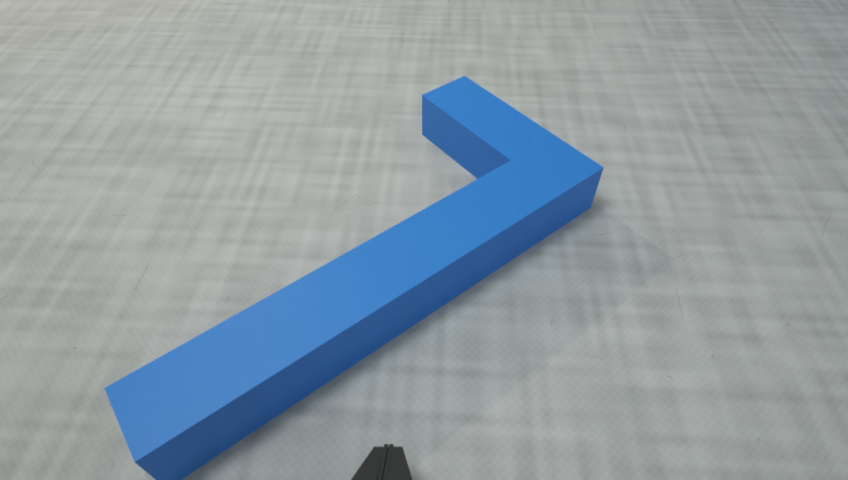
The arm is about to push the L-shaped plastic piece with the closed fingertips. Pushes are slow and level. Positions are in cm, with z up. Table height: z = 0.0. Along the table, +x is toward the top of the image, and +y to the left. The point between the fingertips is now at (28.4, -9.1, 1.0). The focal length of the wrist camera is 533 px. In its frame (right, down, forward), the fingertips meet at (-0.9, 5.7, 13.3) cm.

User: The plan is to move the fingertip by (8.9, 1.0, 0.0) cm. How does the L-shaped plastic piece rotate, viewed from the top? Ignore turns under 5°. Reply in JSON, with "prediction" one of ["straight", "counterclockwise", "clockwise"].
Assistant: {"prediction": "clockwise"}

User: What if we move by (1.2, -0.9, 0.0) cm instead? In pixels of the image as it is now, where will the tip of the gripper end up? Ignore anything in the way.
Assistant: (424, 420)

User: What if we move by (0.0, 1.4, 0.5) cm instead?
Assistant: (330, 461)

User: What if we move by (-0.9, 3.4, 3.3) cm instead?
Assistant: (200, 461)
